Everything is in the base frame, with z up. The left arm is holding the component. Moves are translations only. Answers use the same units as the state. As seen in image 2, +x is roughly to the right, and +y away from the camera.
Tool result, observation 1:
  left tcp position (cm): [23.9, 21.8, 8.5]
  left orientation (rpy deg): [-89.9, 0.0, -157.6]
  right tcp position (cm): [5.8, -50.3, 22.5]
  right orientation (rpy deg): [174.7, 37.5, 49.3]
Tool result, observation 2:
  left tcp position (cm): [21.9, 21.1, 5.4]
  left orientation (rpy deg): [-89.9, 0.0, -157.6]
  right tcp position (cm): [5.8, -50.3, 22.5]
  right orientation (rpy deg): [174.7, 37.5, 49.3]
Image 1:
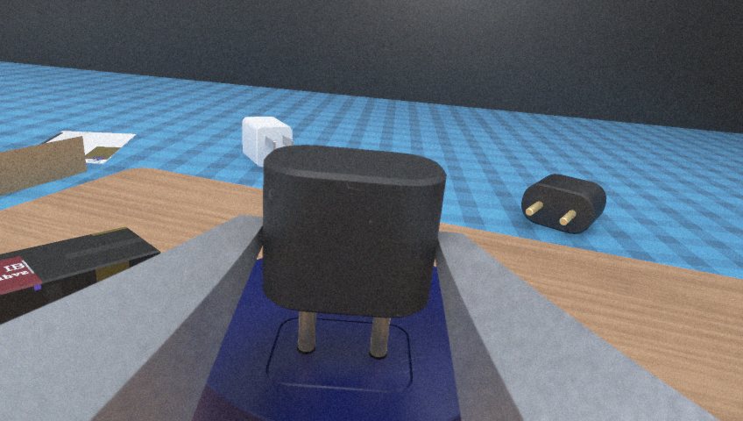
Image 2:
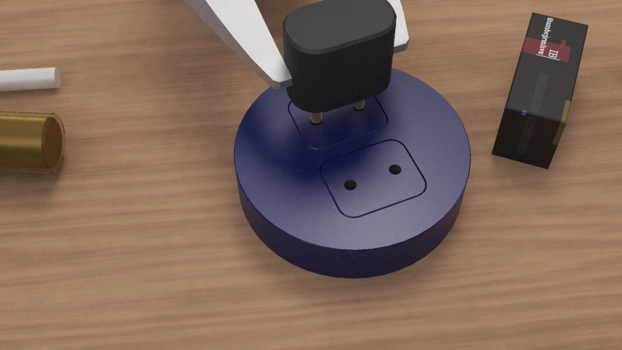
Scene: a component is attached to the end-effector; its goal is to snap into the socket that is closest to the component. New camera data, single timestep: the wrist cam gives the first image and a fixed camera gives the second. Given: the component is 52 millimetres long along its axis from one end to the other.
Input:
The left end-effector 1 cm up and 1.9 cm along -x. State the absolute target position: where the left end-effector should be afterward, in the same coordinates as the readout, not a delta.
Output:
[20.0, 21.1, 6.4]

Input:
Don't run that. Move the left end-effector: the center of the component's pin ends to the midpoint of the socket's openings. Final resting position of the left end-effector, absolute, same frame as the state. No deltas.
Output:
[21.9, 21.1, 5.4]
